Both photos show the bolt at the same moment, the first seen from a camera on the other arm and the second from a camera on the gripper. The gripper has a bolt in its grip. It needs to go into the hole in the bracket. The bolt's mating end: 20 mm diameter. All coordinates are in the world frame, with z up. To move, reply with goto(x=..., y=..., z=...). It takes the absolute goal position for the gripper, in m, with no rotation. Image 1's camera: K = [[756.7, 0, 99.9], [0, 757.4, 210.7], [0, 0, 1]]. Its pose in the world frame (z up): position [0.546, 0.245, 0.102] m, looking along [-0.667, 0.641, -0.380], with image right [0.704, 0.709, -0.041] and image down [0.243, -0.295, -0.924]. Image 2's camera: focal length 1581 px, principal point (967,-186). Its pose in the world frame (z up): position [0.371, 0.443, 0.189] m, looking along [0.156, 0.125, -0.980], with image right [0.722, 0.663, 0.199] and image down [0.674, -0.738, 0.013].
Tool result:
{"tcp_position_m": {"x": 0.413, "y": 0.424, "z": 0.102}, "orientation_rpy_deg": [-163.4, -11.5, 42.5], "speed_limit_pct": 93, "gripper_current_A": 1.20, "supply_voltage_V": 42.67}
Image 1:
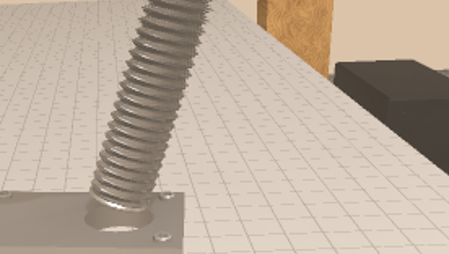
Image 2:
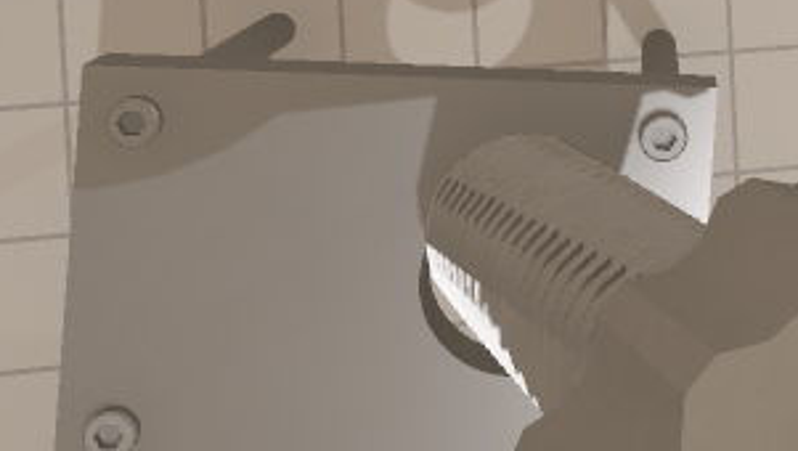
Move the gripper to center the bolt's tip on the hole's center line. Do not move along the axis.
goto(x=0.418, y=0.419, z=0.102)

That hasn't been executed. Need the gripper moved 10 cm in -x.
goto(x=0.313, y=0.424, z=0.102)
